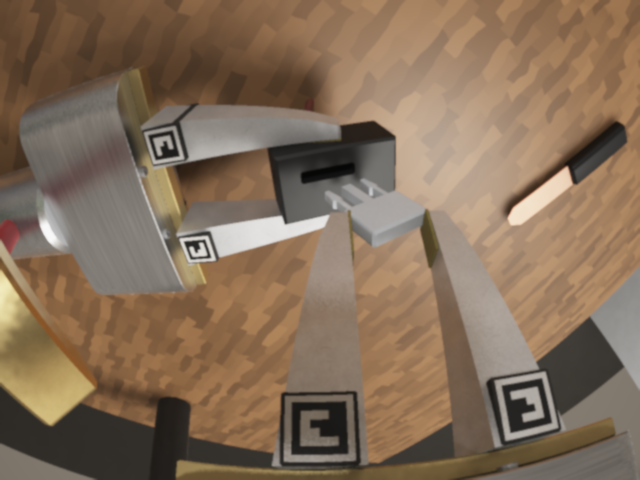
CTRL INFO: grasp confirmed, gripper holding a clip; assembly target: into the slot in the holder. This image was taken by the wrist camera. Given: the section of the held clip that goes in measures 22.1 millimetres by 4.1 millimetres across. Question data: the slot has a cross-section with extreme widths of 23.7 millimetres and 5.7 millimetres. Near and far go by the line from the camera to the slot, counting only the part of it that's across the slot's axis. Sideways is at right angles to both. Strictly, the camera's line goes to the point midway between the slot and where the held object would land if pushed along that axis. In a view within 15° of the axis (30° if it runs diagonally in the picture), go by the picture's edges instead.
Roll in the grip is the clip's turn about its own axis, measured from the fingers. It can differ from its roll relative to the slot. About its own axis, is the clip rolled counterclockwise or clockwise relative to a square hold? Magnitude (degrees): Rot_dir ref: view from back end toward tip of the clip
3° counterclockwise
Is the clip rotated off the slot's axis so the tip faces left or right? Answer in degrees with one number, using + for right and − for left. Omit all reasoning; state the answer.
-14
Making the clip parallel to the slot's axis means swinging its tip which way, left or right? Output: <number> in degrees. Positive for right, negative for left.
14
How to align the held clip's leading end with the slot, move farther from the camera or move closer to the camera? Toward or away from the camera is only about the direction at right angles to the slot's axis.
closer
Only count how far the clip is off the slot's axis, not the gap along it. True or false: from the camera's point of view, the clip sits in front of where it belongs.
False
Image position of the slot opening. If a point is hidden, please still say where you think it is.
(328, 173)
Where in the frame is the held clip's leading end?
(345, 189)
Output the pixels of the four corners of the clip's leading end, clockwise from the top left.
(324, 191), (364, 178), (364, 186), (325, 200)
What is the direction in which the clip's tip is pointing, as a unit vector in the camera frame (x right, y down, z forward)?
[-0.52, -0.49, 0.70]
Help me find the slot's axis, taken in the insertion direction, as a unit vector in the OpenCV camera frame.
[-0.27, -0.57, 0.77]
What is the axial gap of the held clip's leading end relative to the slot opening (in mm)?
6
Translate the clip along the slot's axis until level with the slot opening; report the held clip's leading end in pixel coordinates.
(341, 183)
